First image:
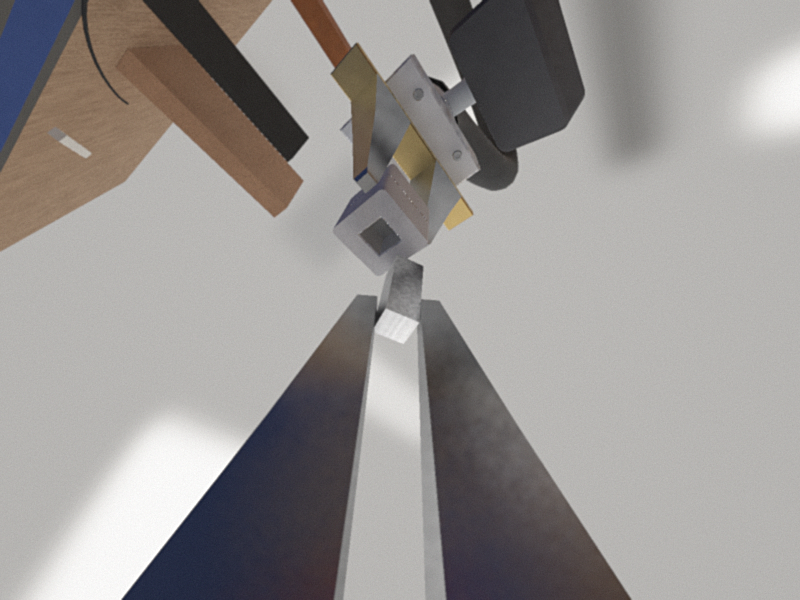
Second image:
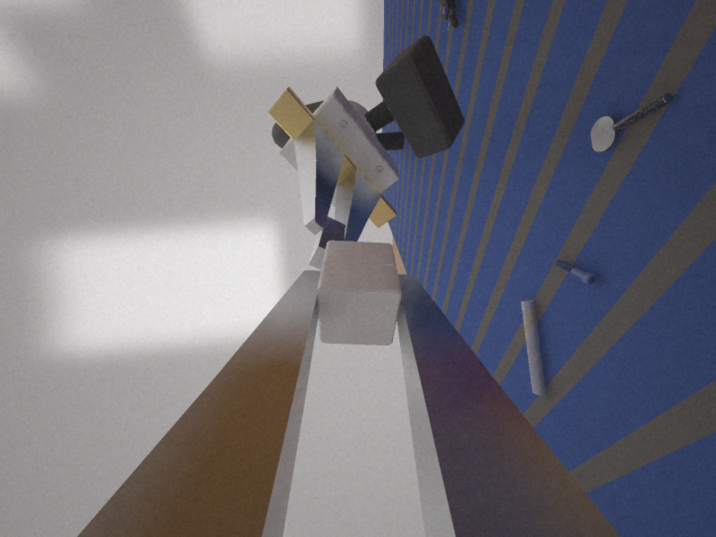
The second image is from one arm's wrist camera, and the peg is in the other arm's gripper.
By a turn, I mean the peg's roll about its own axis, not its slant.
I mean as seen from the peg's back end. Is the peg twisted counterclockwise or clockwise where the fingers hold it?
clockwise
